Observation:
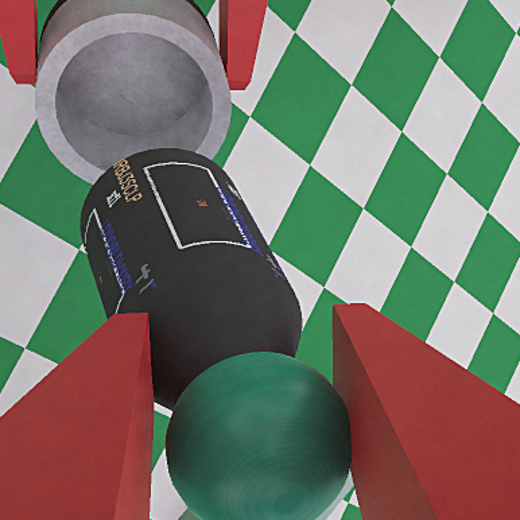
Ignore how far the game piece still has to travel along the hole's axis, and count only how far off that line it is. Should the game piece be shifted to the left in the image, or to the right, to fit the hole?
It should be shifted to the left.
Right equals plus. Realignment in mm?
-2.1 mm
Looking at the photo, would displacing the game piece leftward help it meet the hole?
Yes
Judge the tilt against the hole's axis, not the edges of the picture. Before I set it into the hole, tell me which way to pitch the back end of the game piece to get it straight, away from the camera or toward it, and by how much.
Toward the camera by 4°
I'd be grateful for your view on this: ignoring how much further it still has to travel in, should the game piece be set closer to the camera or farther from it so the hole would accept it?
closer
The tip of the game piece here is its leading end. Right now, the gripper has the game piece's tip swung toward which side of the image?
Left
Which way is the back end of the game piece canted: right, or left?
It's canted right.
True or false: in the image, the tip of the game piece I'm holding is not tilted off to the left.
False
